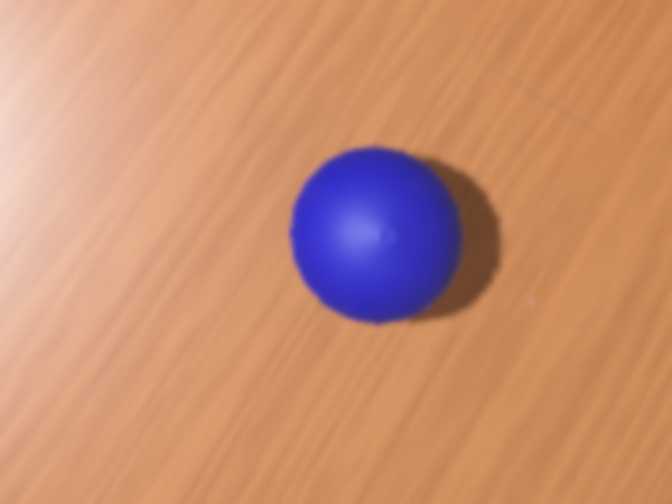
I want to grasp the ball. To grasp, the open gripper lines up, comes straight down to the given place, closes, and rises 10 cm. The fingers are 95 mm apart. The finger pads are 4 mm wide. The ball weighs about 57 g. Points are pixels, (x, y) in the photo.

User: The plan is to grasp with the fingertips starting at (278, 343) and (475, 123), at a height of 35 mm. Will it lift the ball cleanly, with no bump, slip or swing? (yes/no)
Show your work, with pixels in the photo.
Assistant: Way in: clear.
The fingers overlap it by 22 mm from their tips.
Width at the pads: 53 mm
Once gripped, the pads press on it about 10° from head-on.
Weight: about 57 g
Center of mass: (375, 233), 1 mm horizontally from the middle of where it's gripped
The pads can hold that.
Answer: yes
